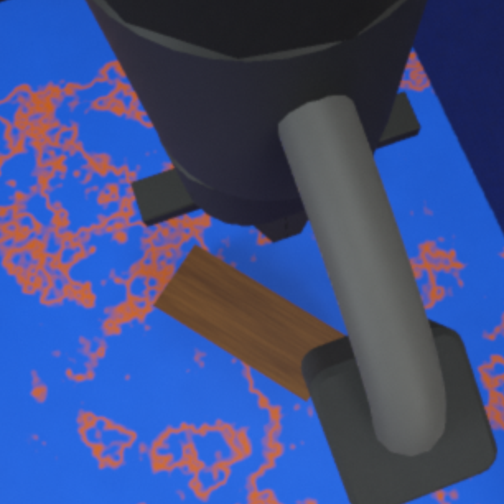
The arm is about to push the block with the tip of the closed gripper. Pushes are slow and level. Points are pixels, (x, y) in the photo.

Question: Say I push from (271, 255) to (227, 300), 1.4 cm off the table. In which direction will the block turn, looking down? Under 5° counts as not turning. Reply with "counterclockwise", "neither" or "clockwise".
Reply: counterclockwise
